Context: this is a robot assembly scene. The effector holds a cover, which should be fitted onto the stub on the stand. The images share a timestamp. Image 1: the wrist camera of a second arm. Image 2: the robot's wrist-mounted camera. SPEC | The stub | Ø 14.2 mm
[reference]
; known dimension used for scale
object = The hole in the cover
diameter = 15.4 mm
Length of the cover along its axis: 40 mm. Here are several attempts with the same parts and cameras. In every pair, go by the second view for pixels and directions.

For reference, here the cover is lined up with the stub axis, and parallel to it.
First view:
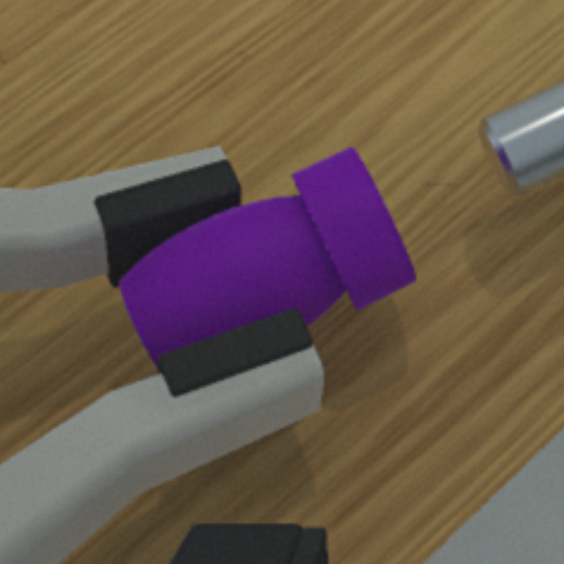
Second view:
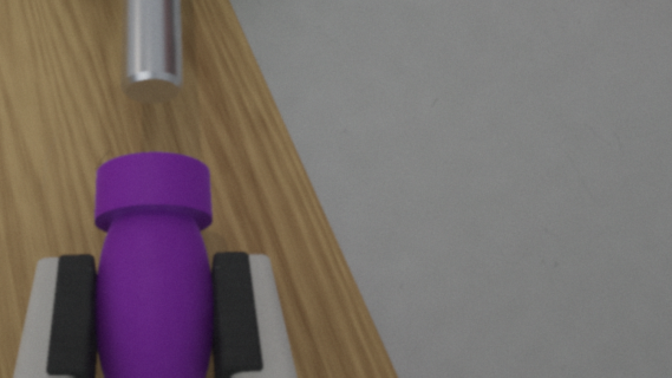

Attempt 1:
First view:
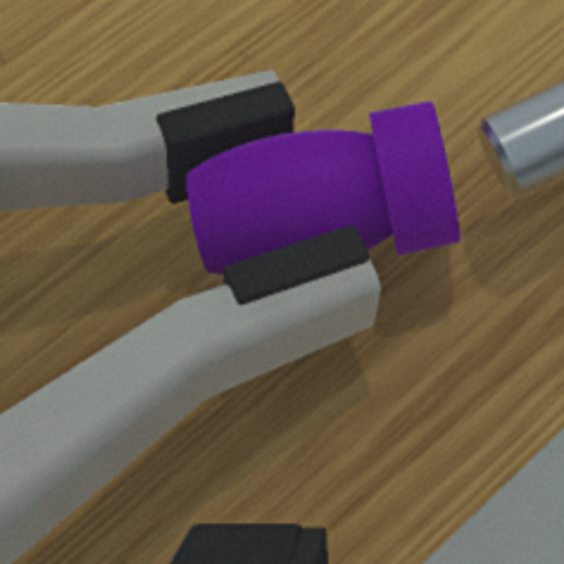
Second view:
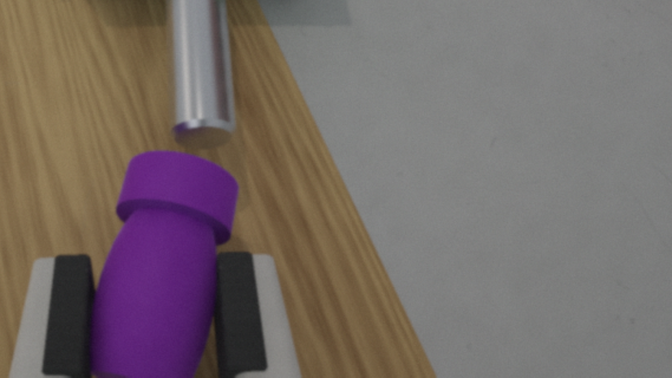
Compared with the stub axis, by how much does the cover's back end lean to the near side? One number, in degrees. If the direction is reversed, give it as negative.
4

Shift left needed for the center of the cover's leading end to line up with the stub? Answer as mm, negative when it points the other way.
-4.5
